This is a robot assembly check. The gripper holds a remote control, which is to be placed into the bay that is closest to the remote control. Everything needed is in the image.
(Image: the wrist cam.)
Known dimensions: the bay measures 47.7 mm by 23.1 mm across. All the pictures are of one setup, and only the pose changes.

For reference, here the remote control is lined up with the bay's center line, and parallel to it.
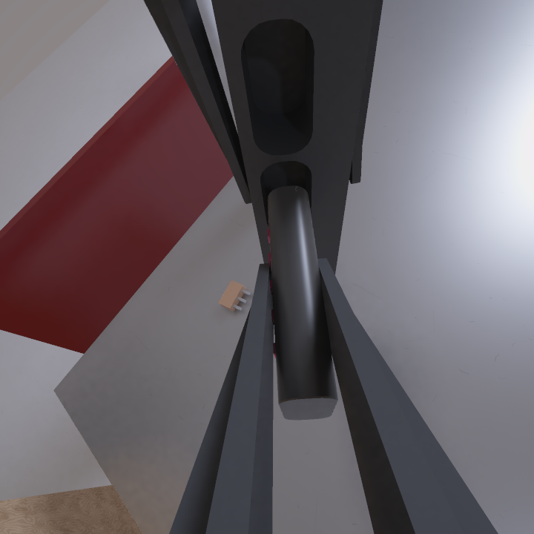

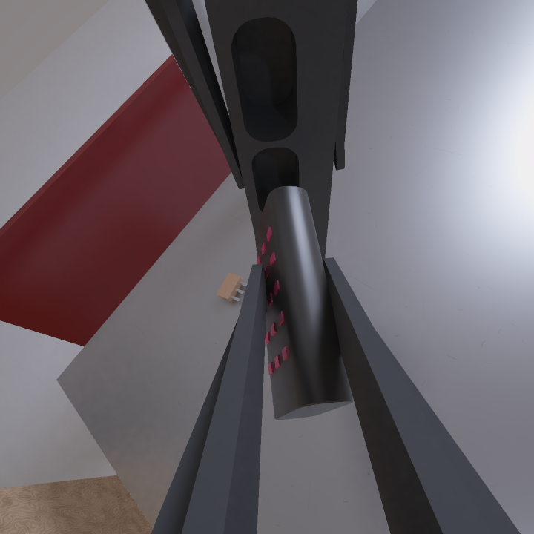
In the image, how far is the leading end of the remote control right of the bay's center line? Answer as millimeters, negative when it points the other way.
-0.2
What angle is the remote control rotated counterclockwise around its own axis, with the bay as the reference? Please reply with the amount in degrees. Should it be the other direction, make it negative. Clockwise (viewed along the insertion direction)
-18
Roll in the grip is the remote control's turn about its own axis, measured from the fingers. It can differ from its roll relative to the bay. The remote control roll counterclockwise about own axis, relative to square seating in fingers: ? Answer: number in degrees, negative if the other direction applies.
-18
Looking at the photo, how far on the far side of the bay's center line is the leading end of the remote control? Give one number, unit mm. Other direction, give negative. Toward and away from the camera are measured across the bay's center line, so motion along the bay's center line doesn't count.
-6.7
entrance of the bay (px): [277, 185]

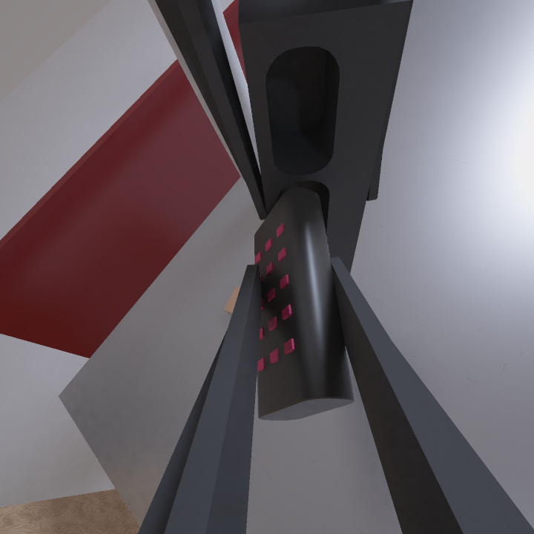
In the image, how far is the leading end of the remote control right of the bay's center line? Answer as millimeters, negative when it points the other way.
-8.8
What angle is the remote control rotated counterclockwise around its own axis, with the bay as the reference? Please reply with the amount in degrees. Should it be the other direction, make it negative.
-32
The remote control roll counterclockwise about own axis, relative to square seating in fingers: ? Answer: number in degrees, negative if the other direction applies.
-32
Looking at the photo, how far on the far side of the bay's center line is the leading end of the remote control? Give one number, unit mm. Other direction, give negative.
-5.0
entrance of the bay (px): [303, 218]

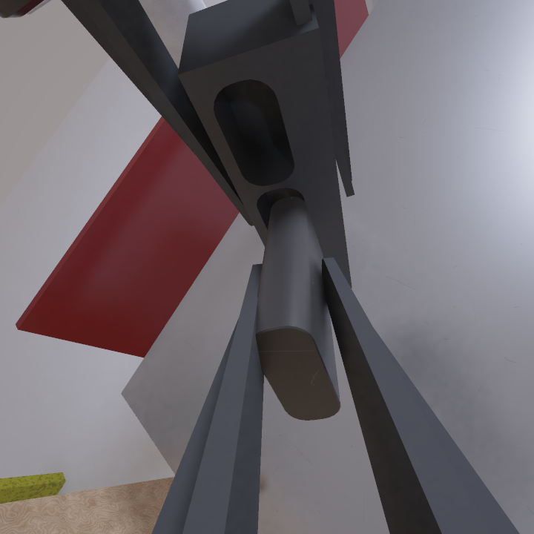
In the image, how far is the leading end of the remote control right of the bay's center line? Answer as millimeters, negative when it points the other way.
4.8
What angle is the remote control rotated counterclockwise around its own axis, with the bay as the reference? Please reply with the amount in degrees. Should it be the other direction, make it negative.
5
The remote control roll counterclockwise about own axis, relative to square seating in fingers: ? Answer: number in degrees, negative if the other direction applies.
14
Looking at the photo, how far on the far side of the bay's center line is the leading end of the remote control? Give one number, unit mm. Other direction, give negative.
-3.0
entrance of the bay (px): [286, 221]

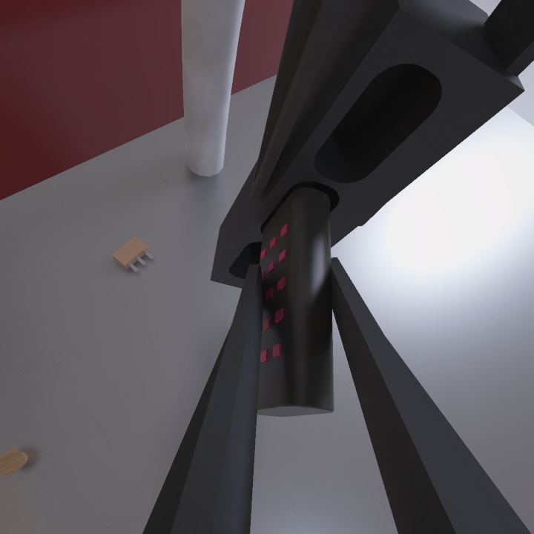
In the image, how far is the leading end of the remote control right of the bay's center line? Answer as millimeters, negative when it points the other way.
-1.3
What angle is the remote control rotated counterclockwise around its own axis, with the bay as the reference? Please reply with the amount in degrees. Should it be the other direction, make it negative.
0
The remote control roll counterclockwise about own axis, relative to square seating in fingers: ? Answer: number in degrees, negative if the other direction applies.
-30
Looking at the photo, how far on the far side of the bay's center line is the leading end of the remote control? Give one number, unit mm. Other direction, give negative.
-0.7
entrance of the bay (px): [296, 216]

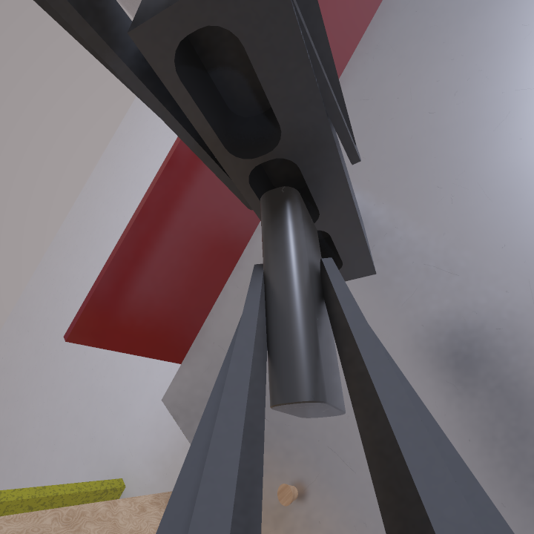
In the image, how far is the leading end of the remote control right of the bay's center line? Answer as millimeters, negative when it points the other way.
1.2
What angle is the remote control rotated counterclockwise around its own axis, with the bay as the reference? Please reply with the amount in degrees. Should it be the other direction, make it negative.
-2
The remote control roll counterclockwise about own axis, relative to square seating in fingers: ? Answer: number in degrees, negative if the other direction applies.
17
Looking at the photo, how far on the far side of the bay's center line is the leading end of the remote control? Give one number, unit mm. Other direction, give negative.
3.5
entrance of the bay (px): [286, 199]

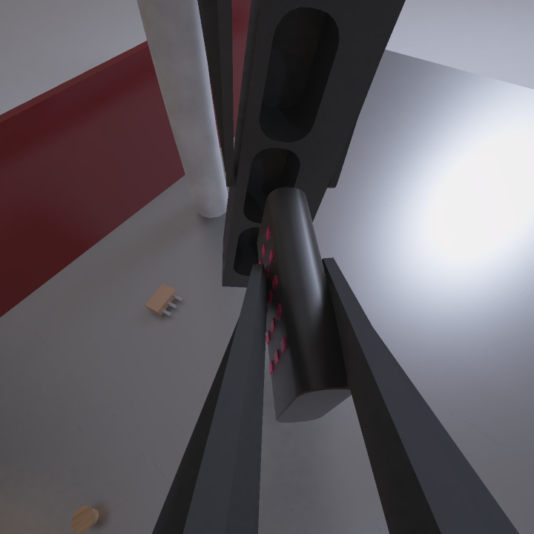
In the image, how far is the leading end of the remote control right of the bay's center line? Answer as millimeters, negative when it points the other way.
3.0
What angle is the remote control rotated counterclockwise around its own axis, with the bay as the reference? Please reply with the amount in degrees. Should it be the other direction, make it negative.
1
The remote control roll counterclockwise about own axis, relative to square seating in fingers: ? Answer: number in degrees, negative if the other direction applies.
-16
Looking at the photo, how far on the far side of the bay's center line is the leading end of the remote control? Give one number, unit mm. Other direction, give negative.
2.2
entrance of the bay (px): [269, 190]

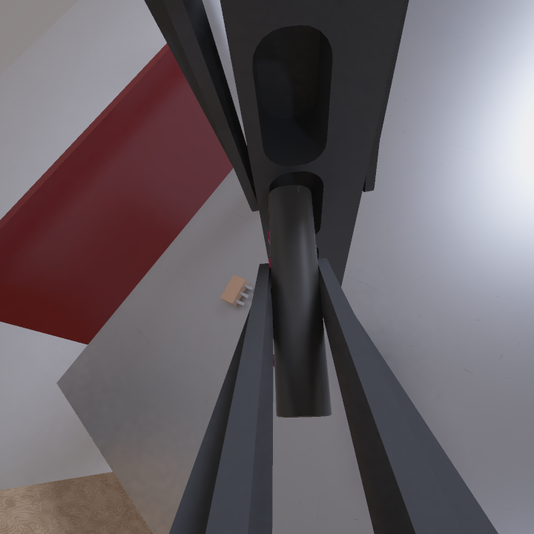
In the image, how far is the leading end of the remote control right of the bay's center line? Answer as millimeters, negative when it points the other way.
-2.9
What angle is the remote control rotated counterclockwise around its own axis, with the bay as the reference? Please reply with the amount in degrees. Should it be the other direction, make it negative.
0
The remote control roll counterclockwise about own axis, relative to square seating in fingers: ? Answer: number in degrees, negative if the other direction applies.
0
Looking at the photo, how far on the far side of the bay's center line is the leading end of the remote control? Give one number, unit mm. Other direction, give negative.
-2.8
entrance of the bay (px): [296, 210]
